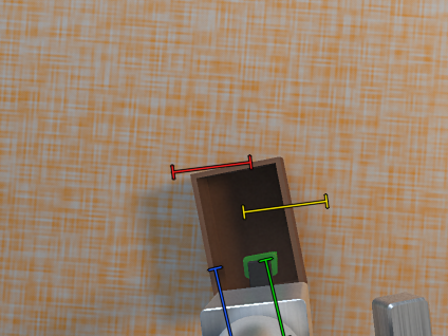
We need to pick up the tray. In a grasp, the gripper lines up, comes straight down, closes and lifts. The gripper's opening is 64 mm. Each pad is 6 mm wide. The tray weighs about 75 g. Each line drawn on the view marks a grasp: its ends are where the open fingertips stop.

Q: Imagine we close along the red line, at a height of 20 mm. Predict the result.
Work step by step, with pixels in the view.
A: Open fingertips: (173, 172) and (250, 162)
Way in: a finger hits the tray at (248, 164).
Answer: A finger hits the tray on the way in.
